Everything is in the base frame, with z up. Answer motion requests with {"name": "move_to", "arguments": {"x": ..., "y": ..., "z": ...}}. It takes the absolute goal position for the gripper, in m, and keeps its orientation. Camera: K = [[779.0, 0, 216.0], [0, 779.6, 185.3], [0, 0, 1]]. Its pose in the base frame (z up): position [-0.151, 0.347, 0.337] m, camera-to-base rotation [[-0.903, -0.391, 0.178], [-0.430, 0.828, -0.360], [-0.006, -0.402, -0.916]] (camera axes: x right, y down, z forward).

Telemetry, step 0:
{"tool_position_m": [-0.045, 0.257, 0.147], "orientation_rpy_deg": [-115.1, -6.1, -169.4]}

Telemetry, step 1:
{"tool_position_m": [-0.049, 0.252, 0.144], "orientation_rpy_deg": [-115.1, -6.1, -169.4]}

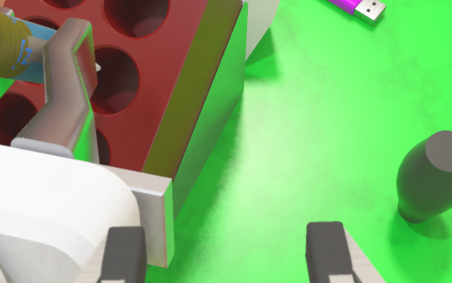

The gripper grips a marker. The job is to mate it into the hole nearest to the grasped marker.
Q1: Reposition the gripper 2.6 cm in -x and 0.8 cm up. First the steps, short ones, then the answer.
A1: Now at [-0.049, 0.252, 0.144]
Move by [-0.026, 0.000, 0.008]
x: -0.049 - 0.026 = -0.075
y: 0.252 + 0.000 = 0.252
z: 0.144 + 0.008 = 0.152
So: {"name": "move_to", "arguments": {"x": -0.075, "y": 0.252, "z": 0.152}}
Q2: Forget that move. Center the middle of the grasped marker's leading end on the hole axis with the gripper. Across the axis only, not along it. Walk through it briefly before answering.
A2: Now at [-0.049, 0.252, 0.144]
Move by [-0.001, 0.003, -0.002]
x: -0.049 - 0.001 = -0.050
y: 0.252 + 0.003 = 0.255
z: 0.144 - 0.002 = 0.142
So: {"name": "move_to", "arguments": {"x": -0.050, "y": 0.255, "z": 0.142}}
